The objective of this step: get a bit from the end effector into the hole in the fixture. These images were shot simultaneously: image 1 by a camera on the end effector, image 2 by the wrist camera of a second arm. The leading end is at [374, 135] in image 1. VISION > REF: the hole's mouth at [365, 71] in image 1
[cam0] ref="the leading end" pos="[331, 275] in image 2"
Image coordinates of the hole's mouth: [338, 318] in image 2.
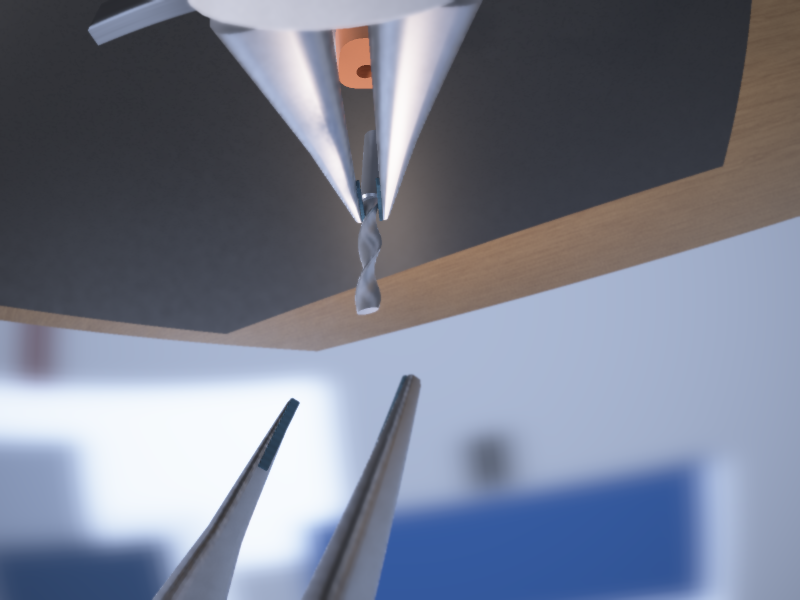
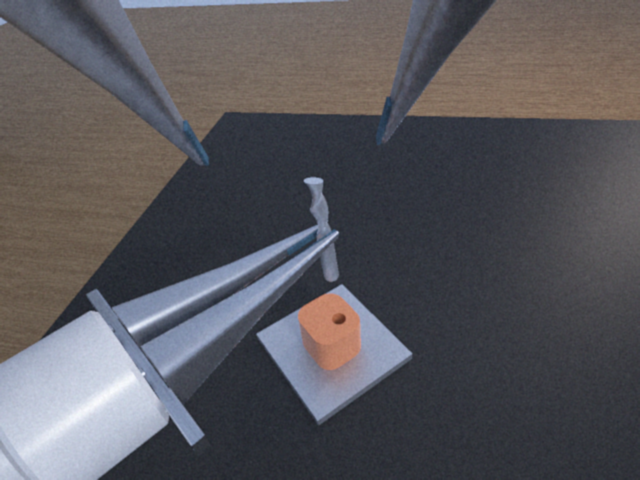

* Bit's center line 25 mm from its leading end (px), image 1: [372, 171]
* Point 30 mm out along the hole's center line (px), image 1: [371, 108]
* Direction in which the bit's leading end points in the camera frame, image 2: [0.12, 0.59, 0.80]
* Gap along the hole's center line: 51.9 mm
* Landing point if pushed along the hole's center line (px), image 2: [335, 321]
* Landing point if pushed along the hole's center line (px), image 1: [365, 67]
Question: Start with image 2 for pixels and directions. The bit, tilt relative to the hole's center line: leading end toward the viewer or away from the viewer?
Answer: Away
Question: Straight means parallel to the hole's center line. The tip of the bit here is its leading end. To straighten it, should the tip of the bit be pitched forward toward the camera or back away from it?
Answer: The tip should be pitched forward toward the camera.
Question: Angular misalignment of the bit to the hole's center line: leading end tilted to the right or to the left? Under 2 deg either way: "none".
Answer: Right
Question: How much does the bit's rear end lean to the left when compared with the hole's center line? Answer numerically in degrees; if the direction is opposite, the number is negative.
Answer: 3
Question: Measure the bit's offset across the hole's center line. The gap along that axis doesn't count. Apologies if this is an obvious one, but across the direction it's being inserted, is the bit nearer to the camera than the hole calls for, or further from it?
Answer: nearer
